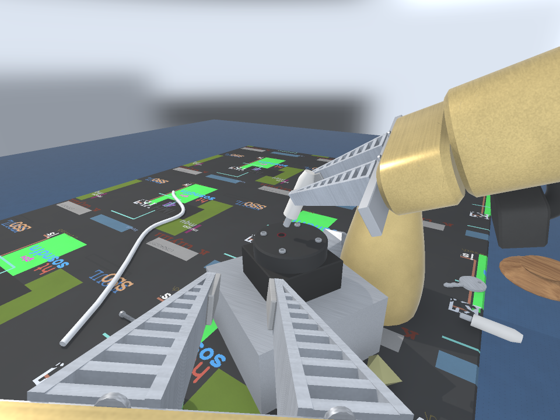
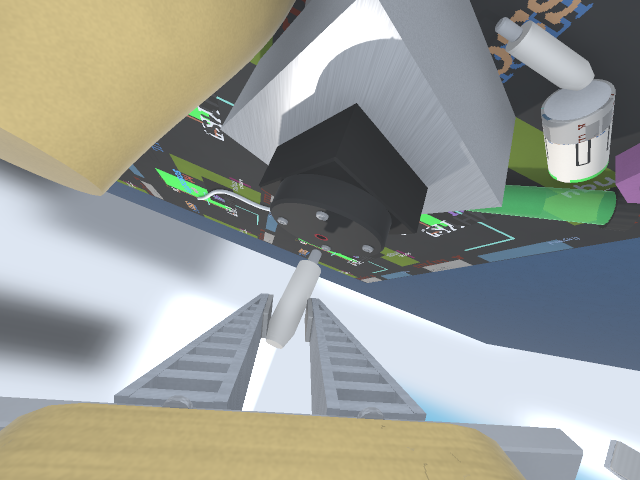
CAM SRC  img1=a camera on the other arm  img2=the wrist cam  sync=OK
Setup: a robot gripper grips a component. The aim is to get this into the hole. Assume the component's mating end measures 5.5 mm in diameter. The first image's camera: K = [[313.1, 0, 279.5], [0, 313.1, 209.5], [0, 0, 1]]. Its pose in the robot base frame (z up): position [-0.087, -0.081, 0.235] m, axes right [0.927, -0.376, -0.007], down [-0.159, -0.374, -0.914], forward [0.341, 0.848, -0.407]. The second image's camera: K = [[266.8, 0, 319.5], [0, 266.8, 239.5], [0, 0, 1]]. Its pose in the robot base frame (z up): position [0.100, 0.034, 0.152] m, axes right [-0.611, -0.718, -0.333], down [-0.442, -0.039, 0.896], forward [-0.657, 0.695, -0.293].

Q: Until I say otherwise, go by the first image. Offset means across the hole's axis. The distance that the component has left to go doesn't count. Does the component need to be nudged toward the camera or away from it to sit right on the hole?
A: Away from it
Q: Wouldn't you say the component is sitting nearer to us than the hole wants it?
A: Yes
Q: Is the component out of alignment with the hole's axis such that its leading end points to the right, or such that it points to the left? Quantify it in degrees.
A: 21° left
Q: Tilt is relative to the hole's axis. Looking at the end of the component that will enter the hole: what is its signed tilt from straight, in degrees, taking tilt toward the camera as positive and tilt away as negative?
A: -5°
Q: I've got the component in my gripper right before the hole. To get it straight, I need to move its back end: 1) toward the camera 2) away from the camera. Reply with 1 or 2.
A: 2
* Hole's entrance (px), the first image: (281, 234)
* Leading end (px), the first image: (285, 226)
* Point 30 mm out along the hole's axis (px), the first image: (281, 202)
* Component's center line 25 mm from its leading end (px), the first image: (296, 201)
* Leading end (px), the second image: (317, 251)
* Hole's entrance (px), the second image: (321, 237)
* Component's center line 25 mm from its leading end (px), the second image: (299, 290)
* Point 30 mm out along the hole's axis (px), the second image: (302, 288)
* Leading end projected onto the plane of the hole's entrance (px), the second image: (323, 235)
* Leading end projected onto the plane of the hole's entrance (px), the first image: (285, 236)
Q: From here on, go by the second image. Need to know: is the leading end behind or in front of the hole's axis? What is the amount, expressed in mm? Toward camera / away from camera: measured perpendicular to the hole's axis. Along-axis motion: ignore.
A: 4.2 mm in front
